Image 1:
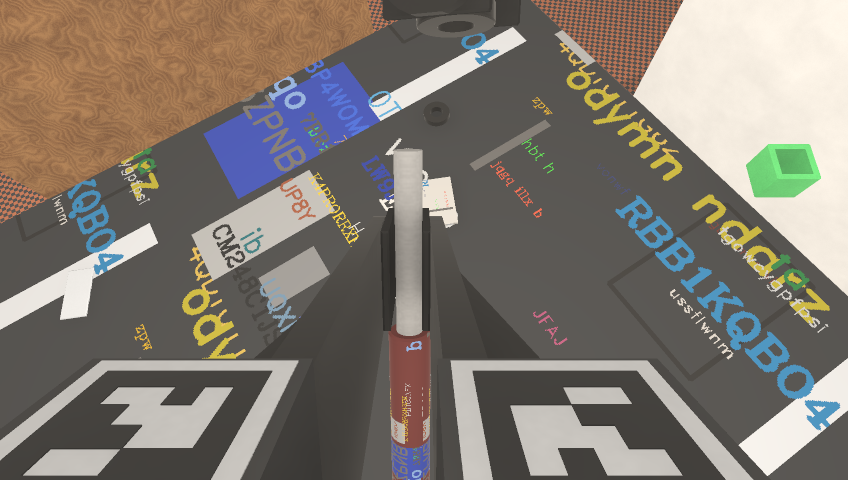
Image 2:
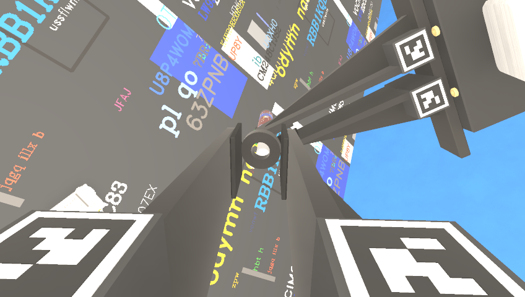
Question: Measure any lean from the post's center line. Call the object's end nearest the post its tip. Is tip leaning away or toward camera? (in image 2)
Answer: toward

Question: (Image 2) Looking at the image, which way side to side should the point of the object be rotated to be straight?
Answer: Left

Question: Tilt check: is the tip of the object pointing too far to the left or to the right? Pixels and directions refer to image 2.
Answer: right

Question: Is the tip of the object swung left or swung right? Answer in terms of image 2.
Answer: It's swung right.

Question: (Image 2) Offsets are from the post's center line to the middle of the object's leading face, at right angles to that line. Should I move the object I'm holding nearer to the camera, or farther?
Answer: I should move it farther.

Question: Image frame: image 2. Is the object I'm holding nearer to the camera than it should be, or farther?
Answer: It's nearer than it should be.
